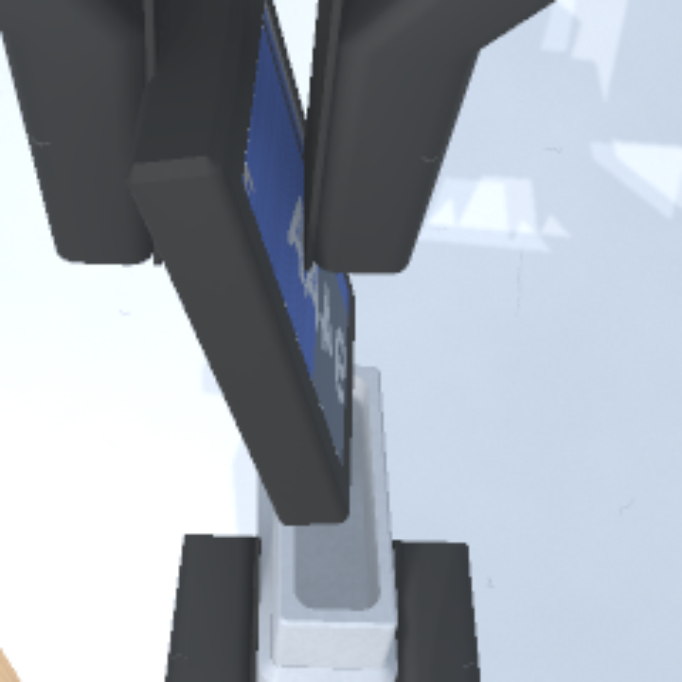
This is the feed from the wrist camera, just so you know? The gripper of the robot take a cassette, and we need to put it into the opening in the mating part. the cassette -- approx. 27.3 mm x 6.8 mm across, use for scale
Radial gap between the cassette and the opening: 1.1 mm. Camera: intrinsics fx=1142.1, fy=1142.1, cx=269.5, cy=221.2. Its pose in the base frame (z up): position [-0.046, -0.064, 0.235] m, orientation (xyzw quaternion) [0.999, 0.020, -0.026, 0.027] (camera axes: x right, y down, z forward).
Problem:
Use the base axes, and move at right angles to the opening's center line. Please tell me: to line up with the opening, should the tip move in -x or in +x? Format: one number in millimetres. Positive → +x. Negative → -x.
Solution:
2.6

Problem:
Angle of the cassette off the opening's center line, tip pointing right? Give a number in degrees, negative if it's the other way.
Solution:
16

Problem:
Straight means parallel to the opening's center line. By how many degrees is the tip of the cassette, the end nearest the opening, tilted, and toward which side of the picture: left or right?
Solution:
16° to the right

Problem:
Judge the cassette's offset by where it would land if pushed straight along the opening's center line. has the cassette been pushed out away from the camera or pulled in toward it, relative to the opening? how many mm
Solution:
pulled in toward the camera, 1.0 mm

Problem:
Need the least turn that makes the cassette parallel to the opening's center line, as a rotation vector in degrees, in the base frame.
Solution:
[-1, 11, -11]

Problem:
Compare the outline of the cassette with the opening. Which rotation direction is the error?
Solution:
Clockwise

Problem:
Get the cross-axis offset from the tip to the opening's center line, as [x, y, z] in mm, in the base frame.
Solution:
[2.6, 0.4, -0.6]

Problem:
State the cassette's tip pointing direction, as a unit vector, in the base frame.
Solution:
[0.22, -0.70, -0.68]

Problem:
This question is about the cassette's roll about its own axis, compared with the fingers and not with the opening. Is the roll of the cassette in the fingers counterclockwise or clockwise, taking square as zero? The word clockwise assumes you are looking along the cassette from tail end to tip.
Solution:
Clockwise
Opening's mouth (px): (333, 482)
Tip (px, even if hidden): (321, 405)
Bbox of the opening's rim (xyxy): [292, 374, 379, 610]
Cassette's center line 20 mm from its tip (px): (278, 280)
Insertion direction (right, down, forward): [-0.05, 0.68, 0.73]
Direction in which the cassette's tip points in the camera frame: [0.22, 0.67, 0.71]
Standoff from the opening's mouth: 16.0 mm
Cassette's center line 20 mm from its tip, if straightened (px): (339, 278)
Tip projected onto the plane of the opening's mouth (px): (309, 486)
